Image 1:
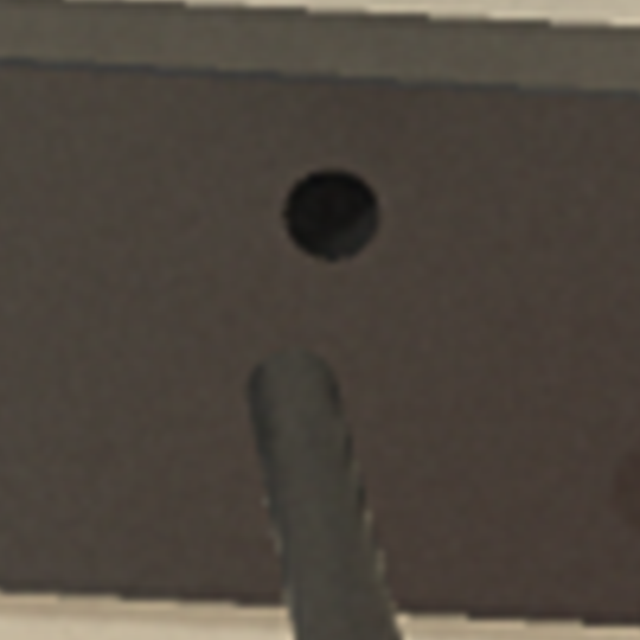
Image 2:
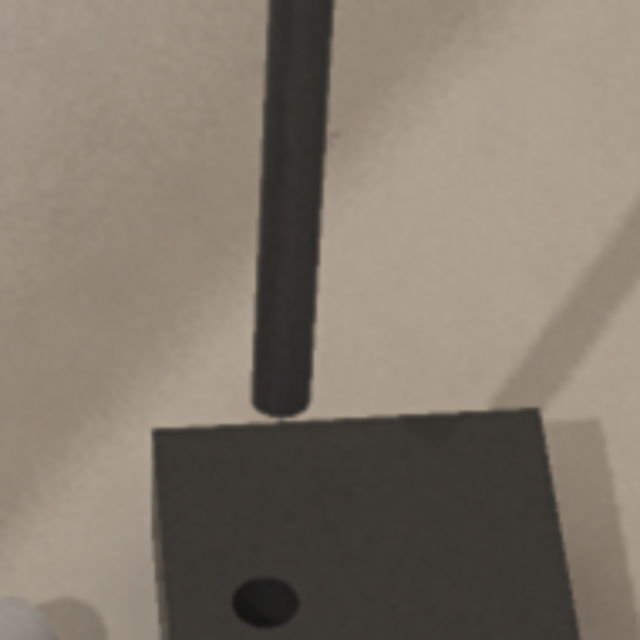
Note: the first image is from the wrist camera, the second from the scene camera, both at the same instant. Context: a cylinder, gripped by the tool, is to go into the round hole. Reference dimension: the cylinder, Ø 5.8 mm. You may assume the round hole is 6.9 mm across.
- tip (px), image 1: (292,391)
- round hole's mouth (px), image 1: (331,215)
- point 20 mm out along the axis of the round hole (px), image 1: (327,314)
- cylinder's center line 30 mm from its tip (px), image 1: (339,605)
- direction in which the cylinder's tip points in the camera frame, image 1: [-0.08, -0.43, 0.90]
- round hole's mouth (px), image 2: (265,602)
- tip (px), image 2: (280,399)
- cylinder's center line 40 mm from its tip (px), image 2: (298,49)
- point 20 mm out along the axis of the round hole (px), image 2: (270,472)
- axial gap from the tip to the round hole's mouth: 32.6 mm
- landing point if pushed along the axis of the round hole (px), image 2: (271,616)
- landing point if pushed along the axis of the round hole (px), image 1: (303,220)

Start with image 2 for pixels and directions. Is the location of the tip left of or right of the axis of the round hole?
right

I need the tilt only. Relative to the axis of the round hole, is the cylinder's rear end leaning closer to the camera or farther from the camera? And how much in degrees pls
farther, 6.6°

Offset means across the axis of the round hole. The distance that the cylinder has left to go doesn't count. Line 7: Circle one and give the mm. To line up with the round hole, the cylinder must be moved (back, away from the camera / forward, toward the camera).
Back, away from the camera, 1.9 mm

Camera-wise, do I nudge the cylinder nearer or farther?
farther

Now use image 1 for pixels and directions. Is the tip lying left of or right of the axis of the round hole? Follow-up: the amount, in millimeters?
left, 2.0 mm

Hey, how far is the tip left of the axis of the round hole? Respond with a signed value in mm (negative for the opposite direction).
2.0
